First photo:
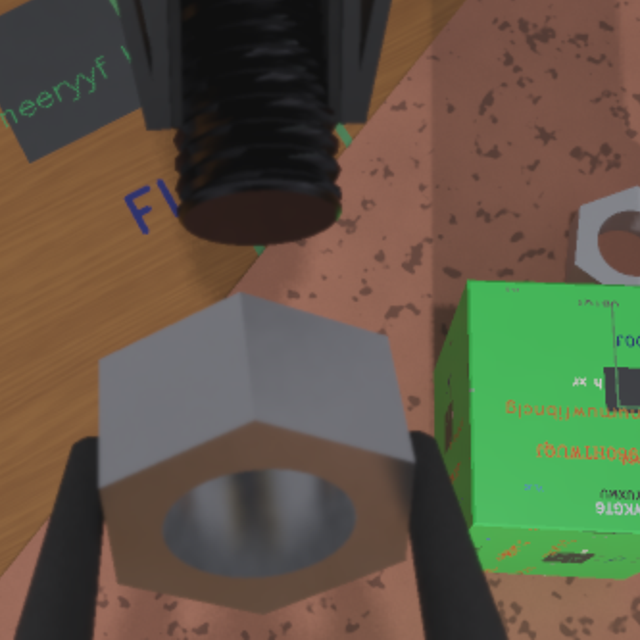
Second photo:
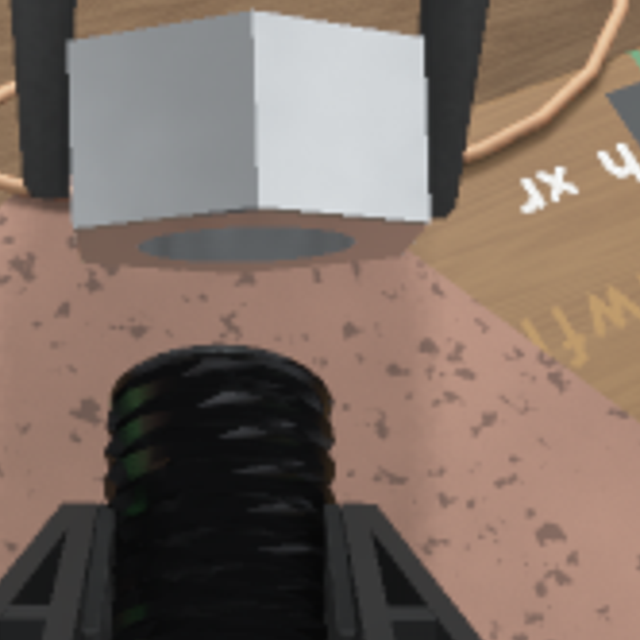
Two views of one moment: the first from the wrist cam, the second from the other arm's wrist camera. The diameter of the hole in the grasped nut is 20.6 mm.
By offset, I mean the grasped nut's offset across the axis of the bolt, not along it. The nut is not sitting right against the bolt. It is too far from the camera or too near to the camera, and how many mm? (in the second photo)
Too far from the camera, by 5.9 mm.

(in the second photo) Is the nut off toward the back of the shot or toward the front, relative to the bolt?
Toward the back

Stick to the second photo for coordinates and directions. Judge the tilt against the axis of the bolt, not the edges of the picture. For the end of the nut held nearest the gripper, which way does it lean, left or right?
left

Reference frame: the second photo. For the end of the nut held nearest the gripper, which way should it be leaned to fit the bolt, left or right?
right

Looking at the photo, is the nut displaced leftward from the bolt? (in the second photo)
No

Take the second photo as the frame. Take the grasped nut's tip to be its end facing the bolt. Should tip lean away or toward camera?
toward

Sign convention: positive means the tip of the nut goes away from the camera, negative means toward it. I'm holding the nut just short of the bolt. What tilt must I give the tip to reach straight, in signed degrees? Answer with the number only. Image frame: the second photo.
-25

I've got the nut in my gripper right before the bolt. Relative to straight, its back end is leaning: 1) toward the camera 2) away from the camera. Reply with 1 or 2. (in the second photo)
1
